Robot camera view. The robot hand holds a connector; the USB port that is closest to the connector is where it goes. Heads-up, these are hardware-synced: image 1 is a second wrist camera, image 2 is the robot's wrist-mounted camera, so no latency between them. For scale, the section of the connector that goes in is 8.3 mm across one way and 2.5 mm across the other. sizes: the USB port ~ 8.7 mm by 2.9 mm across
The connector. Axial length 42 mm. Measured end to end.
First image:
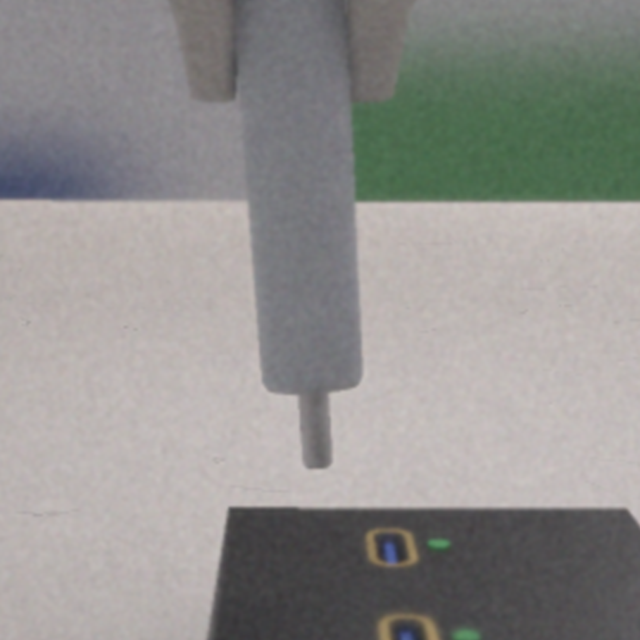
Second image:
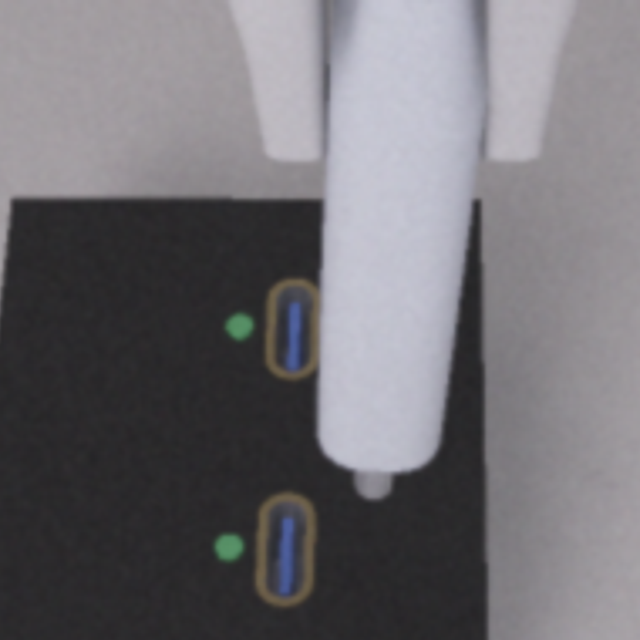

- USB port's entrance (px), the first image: [391, 547]
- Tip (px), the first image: [317, 456]
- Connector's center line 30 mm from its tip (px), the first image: [293, 76]
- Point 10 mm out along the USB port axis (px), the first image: [394, 438]
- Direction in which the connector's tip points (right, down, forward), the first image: [0.07, 0.91, 0.41]
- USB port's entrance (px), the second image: [285, 549]
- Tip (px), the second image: [373, 452]
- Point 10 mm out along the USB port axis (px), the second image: [277, 468]
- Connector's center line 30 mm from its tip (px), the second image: [401, 119]
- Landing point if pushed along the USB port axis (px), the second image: [375, 526]
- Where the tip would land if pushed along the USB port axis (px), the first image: [316, 555]
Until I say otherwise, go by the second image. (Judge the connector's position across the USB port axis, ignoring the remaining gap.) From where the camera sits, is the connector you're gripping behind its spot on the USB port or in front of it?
Behind
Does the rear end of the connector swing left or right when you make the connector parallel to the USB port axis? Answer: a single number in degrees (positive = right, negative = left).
-4
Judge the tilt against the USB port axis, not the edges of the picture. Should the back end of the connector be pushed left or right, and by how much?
Left, 4°
